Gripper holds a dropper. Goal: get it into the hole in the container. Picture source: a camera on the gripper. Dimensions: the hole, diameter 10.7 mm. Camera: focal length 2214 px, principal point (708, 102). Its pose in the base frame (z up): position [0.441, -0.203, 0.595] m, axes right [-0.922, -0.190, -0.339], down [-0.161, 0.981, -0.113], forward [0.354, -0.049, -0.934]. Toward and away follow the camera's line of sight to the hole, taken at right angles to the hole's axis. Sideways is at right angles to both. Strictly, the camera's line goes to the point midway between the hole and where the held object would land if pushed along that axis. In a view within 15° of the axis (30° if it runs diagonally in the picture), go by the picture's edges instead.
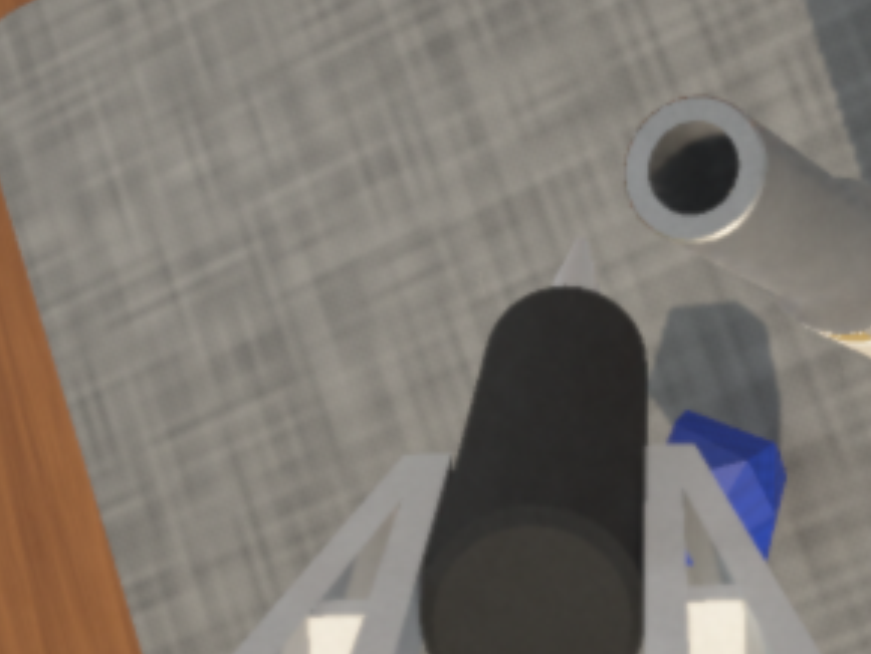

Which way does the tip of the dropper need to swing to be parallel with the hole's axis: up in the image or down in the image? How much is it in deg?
down, 11.0°

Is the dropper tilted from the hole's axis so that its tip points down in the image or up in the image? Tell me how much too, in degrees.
up, 11.0°

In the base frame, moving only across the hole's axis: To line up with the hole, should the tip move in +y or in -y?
-y

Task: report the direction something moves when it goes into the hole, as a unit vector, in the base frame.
[0.00, 0.11, -0.99]

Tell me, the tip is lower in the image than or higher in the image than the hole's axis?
lower

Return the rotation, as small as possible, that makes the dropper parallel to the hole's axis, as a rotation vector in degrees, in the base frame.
[18, 24, 3]

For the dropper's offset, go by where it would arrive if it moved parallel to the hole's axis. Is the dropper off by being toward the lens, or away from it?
Away from the lens, 5.9 mm.

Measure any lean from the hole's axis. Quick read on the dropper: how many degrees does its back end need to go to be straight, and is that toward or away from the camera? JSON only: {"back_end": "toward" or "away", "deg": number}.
{"back_end": "away", "deg": 28.3}

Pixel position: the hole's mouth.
(693, 167)

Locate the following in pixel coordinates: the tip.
(581, 245)

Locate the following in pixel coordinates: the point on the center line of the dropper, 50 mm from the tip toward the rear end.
(564, 377)

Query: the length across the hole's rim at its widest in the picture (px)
97 px

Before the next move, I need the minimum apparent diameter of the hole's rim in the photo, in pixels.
89 px

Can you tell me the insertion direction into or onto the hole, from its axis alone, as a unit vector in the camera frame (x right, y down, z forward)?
[0.32, 0.22, 0.92]

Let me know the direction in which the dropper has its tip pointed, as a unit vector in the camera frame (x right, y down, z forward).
[-0.03, -0.17, 0.99]

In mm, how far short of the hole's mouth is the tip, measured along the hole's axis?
4.0 mm

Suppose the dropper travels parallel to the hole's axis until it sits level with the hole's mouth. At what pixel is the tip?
(594, 251)

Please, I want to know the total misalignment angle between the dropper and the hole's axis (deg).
30.2°
